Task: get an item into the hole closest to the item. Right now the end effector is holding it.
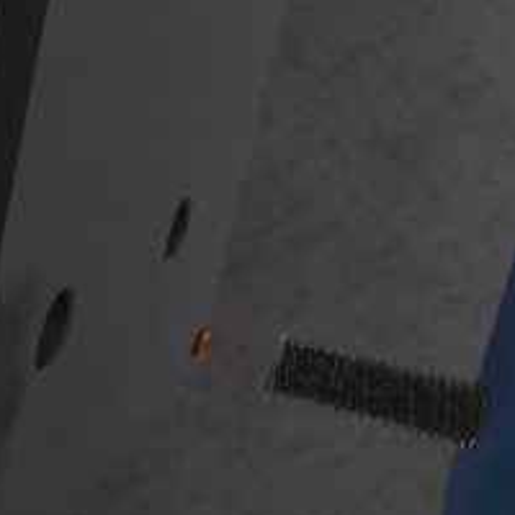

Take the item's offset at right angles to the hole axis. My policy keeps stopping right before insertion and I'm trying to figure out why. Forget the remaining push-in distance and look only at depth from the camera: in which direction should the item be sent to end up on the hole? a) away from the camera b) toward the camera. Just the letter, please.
b

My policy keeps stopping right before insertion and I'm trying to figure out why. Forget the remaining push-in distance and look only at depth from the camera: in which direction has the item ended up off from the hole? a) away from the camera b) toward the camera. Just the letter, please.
a

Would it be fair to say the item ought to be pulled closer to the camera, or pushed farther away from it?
pulled

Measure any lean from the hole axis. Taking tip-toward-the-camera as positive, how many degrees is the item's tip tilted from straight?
4 degrees

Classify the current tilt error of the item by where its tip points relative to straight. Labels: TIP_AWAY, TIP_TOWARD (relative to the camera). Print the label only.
TIP_TOWARD

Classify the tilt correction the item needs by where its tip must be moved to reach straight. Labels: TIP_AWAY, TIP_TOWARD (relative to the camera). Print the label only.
TIP_AWAY

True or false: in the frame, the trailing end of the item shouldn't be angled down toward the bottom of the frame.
False

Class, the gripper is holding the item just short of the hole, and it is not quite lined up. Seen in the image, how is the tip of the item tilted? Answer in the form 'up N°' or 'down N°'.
down 2°

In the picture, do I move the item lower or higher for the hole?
Move it lower in the picture.

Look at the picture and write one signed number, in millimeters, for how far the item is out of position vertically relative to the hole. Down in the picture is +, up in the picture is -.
-2.9 mm

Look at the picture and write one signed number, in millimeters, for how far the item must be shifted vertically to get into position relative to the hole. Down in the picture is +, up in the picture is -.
+2.9 mm
